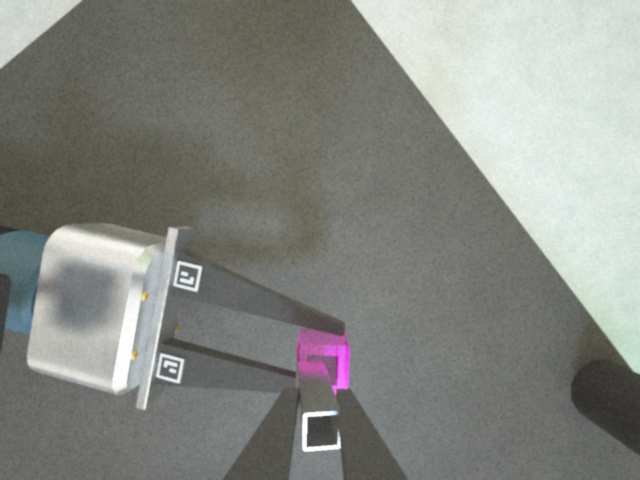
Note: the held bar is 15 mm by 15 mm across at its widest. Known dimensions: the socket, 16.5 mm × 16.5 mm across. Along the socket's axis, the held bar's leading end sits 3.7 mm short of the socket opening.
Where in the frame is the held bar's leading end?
(310, 375)

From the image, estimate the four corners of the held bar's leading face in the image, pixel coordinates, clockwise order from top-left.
(296, 362), (324, 361), (324, 389), (295, 390)

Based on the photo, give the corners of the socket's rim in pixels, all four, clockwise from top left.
(307, 354), (338, 355), (337, 385), (306, 384)

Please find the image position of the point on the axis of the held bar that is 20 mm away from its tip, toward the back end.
(314, 396)

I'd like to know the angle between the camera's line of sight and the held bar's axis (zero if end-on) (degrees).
26

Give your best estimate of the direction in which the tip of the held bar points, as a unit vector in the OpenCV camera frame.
[-0.14, -0.06, 0.99]

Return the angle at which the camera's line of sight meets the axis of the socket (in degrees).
25

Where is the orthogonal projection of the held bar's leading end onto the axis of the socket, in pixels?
(322, 373)

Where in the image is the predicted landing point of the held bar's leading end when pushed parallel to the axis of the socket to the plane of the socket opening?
(310, 372)

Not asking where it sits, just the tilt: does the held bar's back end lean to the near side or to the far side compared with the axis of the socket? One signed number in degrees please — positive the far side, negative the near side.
0

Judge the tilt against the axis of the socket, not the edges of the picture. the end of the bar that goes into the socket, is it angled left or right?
left

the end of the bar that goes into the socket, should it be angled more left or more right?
right

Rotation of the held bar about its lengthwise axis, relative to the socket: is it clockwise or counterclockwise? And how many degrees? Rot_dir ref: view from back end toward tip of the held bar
1° counterclockwise

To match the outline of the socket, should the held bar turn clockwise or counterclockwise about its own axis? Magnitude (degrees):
1° clockwise

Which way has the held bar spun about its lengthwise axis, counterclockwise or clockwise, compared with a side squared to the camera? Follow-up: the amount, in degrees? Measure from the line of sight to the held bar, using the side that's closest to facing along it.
13° clockwise

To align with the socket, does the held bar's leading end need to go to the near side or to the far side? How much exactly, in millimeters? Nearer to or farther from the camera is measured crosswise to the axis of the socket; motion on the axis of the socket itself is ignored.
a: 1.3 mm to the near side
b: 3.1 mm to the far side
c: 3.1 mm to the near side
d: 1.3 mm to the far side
a

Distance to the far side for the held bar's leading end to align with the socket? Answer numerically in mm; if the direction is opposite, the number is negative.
-1.3

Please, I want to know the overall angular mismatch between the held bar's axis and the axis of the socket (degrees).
8
